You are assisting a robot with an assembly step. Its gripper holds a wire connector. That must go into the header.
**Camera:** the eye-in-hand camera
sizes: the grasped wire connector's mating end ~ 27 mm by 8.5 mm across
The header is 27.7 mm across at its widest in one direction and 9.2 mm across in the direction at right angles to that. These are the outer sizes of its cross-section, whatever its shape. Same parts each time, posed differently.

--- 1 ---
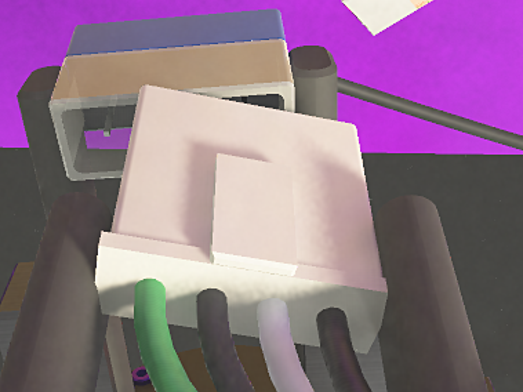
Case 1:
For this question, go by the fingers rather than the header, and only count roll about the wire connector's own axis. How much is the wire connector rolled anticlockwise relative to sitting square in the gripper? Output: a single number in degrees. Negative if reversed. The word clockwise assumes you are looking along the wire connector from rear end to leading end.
-12
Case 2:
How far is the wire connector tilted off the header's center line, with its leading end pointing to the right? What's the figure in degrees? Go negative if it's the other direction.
2
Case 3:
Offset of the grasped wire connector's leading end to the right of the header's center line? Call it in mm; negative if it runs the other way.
8.6
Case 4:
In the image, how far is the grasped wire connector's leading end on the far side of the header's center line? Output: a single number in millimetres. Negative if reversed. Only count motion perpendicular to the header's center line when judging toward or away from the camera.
-0.8
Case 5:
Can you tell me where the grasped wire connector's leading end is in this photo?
[243, 132]
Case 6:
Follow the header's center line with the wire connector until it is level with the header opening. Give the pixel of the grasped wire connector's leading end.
[243, 129]
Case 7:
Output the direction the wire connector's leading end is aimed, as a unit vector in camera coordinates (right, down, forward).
[0.02, -0.71, 0.70]

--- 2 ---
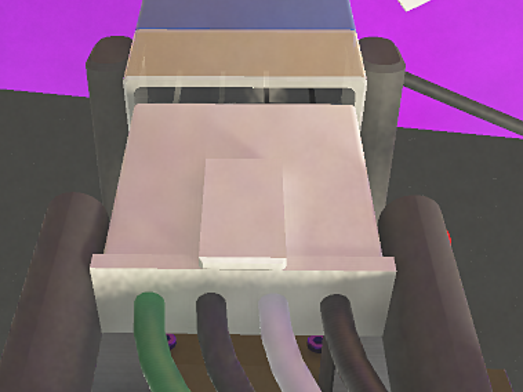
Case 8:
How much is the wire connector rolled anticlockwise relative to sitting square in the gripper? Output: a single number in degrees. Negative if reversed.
0
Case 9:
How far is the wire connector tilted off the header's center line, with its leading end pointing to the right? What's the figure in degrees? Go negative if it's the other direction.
0
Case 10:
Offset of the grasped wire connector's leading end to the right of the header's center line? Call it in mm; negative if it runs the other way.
0.0
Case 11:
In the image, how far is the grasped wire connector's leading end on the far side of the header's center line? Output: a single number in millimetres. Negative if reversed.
0.0
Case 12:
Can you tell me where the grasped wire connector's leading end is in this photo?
[244, 132]
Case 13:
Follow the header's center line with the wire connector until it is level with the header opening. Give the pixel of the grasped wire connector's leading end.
[244, 119]
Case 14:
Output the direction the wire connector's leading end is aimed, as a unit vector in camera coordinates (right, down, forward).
[0.02, -0.71, 0.70]

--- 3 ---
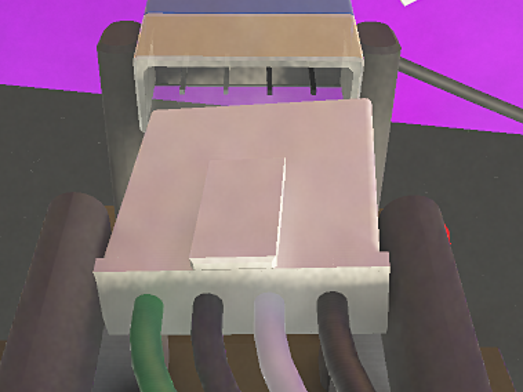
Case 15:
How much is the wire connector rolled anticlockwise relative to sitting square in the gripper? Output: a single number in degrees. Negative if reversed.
7
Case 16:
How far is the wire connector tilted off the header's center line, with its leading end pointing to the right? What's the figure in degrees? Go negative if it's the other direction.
5
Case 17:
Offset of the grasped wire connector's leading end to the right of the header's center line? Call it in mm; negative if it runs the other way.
1.8
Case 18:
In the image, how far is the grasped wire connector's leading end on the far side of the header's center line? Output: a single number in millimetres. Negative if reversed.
-0.7
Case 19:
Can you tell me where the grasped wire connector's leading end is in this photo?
[261, 133]
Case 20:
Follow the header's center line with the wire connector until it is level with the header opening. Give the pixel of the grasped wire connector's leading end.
[260, 93]
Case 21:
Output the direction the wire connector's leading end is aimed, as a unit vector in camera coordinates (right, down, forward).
[0.11, -0.71, 0.70]

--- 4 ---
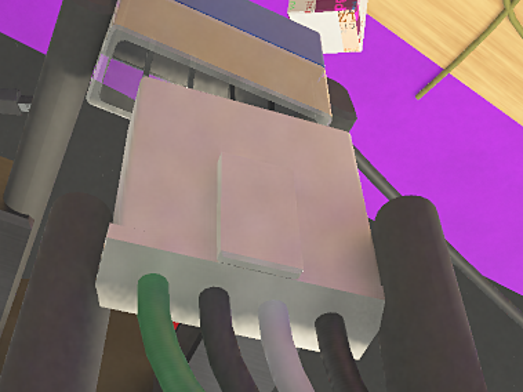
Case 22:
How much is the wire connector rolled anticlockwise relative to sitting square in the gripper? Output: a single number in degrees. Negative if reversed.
-18
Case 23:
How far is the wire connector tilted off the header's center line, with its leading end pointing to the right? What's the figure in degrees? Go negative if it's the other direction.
-1
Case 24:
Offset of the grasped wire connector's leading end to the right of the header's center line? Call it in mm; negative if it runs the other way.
3.9
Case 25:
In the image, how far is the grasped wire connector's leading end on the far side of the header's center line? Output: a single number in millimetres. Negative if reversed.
0.3
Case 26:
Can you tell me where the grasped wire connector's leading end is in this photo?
[239, 132]
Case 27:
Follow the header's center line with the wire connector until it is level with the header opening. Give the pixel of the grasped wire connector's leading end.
[240, 114]
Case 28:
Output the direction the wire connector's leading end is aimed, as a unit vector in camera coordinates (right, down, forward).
[0.00, -0.71, 0.70]

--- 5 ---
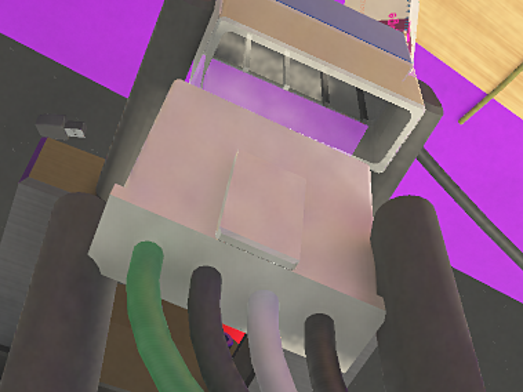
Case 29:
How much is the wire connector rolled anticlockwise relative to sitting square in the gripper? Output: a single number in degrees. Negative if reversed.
-23
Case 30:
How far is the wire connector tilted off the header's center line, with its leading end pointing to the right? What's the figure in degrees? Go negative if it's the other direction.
4
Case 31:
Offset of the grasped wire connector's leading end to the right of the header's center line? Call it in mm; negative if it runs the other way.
-5.8
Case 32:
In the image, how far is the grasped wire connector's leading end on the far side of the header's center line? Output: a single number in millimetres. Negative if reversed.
2.0
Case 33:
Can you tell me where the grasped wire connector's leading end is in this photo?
[261, 149]
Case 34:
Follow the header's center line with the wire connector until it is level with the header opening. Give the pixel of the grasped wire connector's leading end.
[263, 116]
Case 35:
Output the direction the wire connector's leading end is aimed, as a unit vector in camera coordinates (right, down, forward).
[0.12, -0.61, 0.79]

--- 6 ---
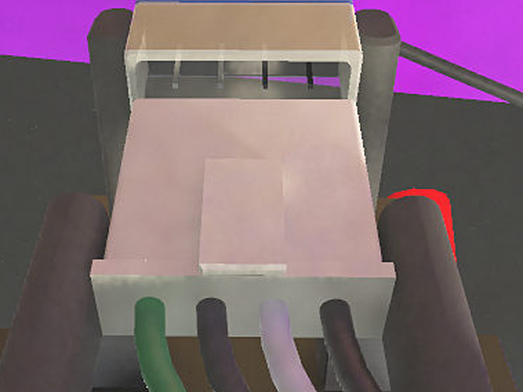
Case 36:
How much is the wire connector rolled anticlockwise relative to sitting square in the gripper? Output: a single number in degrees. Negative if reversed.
0
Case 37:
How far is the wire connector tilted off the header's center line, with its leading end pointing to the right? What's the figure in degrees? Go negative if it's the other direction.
0
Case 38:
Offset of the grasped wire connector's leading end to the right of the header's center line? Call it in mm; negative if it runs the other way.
0.2
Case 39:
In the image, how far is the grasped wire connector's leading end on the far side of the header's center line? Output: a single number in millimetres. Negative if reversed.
0.0
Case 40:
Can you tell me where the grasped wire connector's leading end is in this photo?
[243, 127]
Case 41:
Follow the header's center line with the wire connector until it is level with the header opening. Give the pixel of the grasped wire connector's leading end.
[244, 92]
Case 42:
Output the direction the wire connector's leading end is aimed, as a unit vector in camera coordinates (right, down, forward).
[0.02, -0.74, 0.67]
